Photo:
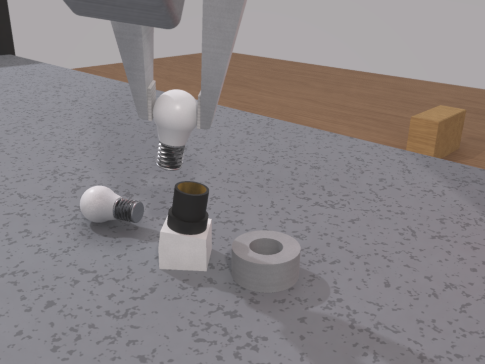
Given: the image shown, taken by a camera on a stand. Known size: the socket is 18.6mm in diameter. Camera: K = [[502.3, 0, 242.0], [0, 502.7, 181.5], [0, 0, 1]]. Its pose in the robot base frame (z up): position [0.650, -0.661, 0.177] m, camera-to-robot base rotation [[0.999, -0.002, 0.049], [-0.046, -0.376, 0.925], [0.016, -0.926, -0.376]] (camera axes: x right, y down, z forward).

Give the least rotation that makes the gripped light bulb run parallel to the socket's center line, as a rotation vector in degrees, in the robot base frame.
[-2, -2, 0]
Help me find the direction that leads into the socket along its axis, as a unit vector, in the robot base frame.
[-0.15, 0.02, -0.99]
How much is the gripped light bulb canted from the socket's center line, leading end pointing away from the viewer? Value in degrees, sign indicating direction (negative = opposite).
3
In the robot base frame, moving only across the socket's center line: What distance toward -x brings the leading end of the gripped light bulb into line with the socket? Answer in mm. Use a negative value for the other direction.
-16
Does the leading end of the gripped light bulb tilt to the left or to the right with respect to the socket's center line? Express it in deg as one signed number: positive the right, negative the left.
-2
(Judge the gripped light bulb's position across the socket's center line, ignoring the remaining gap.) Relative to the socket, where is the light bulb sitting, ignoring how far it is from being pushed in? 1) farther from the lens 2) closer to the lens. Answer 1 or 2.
1
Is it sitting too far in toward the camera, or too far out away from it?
Too far out away from it
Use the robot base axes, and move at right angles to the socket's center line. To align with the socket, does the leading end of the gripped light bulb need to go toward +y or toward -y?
-y
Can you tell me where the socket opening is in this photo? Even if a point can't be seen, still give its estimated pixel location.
[192, 188]
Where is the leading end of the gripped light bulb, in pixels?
[168, 165]
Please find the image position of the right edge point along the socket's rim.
[206, 189]
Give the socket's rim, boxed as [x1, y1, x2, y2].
[177, 182, 206, 194]
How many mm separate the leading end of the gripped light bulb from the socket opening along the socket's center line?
11 mm
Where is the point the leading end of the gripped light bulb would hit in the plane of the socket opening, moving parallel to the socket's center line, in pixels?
[167, 181]
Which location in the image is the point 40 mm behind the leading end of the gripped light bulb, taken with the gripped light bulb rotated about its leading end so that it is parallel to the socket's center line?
[176, 104]
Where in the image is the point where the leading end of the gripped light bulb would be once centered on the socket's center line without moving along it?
[194, 171]
